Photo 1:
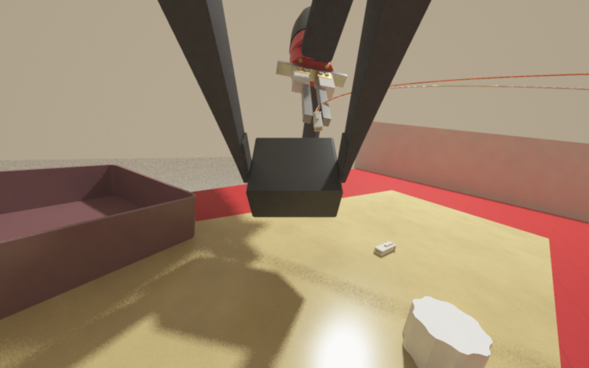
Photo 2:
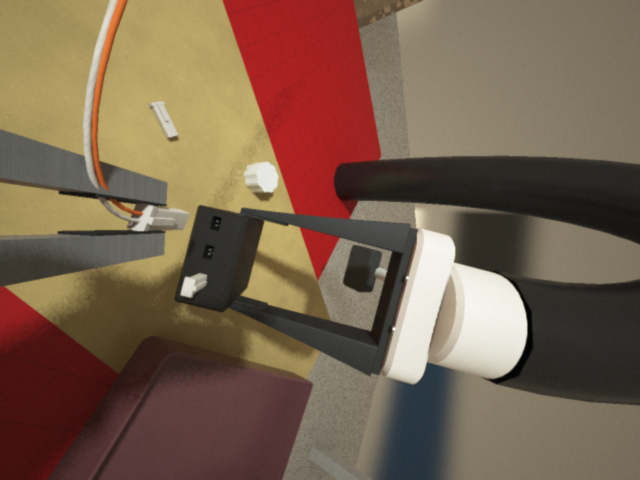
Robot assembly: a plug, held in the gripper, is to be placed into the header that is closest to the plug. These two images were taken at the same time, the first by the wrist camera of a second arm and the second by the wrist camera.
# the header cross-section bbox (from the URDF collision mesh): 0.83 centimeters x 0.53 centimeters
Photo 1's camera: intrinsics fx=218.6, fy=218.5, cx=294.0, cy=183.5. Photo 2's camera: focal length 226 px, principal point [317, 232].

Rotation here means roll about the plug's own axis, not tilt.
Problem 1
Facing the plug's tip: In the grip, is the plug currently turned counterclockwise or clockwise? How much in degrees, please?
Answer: 19 degrees counterclockwise

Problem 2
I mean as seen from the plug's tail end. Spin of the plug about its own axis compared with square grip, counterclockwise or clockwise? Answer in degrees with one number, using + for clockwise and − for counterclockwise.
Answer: 19

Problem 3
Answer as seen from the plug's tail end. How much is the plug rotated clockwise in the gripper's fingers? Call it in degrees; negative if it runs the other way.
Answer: 19

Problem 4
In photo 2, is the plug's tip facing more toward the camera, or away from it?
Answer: Away
